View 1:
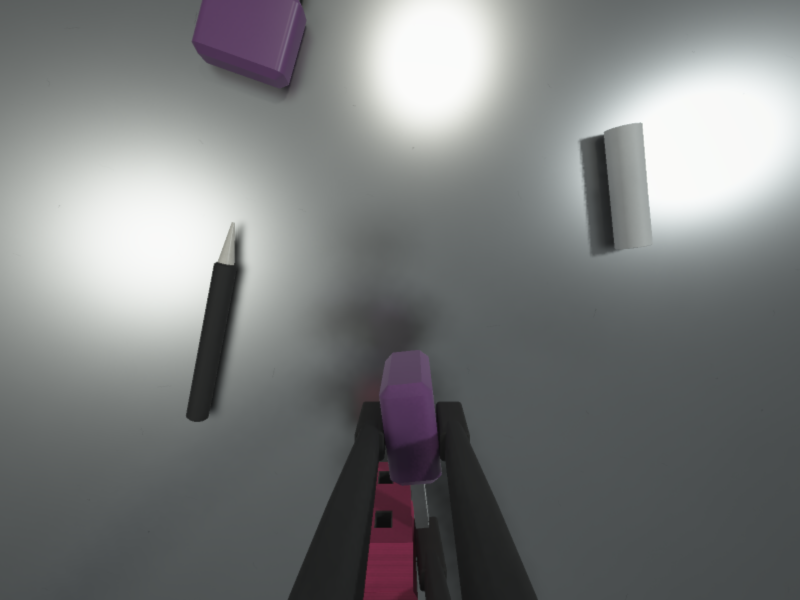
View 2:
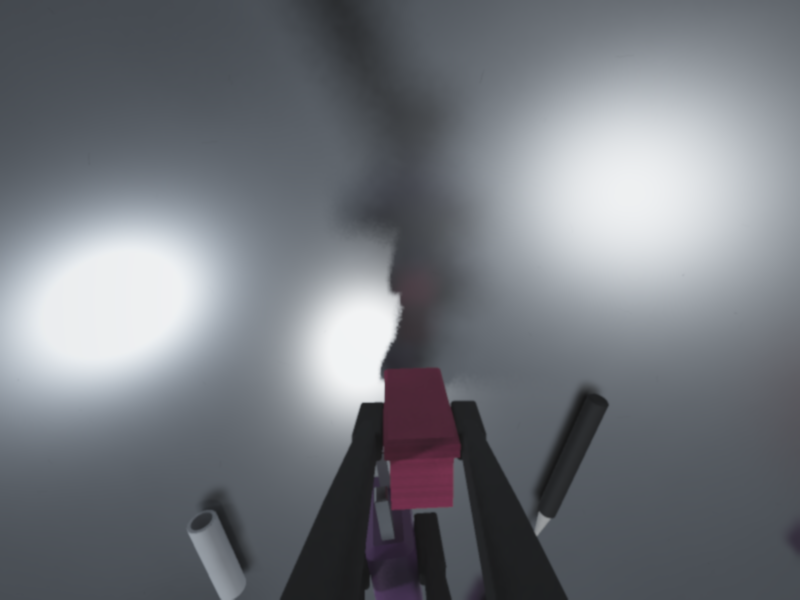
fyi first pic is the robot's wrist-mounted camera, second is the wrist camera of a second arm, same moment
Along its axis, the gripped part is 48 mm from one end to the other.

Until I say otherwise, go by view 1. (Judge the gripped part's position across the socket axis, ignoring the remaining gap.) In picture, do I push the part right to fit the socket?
No
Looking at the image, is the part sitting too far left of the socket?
No
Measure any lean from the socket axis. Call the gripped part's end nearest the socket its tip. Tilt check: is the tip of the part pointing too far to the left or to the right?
right
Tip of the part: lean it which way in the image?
Left
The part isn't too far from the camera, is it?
No, it isn't.
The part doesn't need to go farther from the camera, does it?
Yes, it does.
